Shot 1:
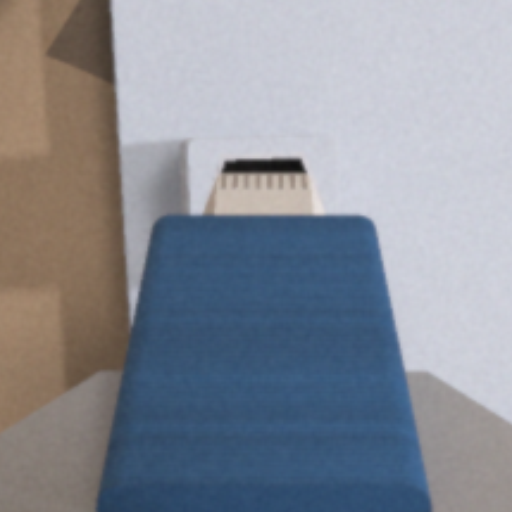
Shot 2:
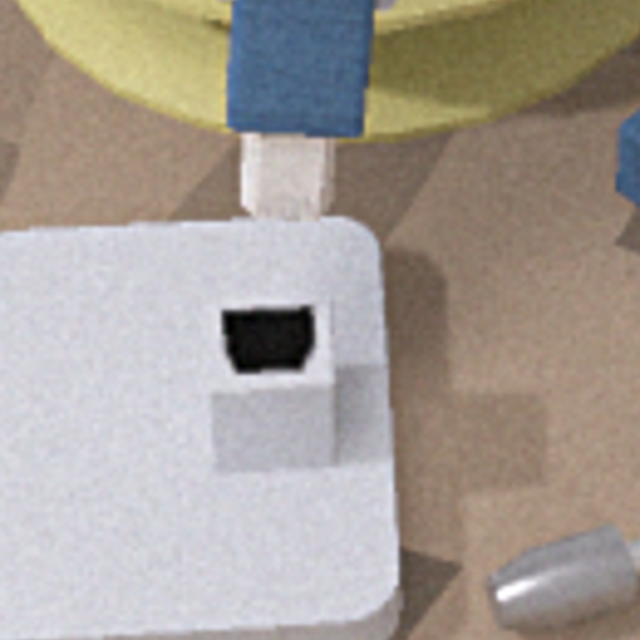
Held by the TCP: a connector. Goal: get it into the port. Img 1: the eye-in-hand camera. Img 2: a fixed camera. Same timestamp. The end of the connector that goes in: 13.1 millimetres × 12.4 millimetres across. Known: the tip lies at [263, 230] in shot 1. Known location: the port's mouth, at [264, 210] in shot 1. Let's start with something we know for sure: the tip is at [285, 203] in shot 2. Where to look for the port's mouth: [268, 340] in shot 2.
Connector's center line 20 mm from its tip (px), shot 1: [263, 326]
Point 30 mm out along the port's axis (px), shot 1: [297, 227]
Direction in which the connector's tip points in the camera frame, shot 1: [0.00, -0.55, 0.84]
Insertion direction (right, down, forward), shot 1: [-0.11, -0.22, 0.97]
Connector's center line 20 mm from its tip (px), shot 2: [296, 77]
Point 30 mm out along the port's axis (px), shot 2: [262, 197]
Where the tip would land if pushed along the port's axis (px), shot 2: [290, 337]
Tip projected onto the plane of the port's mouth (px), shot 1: [238, 213]
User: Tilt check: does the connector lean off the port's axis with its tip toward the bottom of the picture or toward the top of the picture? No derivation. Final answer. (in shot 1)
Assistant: Up
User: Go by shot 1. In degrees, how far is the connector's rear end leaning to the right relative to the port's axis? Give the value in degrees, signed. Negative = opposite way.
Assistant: -6.0
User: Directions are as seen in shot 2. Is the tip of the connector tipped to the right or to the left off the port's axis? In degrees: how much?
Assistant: 6.8 degrees left
